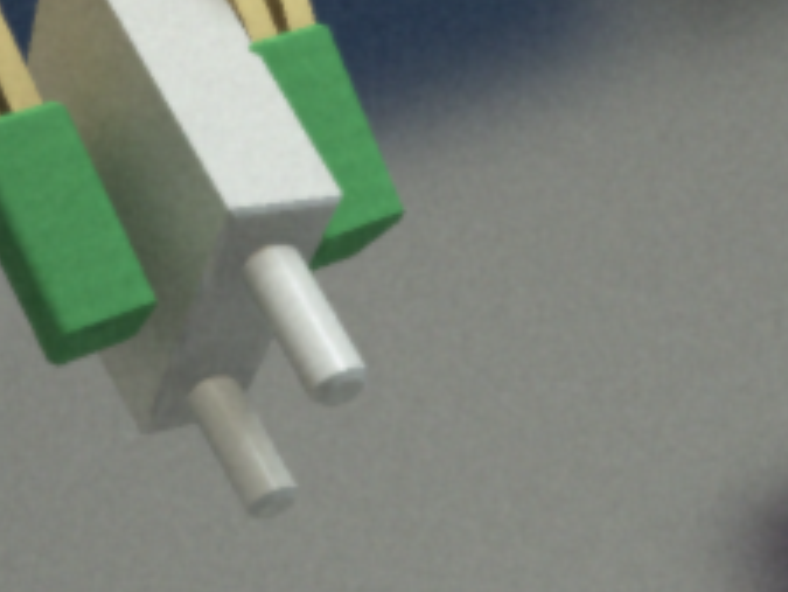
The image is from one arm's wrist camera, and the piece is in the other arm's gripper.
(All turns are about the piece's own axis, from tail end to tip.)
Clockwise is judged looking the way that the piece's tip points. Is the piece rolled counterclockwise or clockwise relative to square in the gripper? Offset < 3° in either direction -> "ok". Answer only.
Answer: Counterclockwise

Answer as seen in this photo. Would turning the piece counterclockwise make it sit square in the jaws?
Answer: Yes

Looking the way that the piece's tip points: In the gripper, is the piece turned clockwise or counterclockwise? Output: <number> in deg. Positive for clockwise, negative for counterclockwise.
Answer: -17

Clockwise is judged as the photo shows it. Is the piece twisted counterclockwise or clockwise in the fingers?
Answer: Clockwise
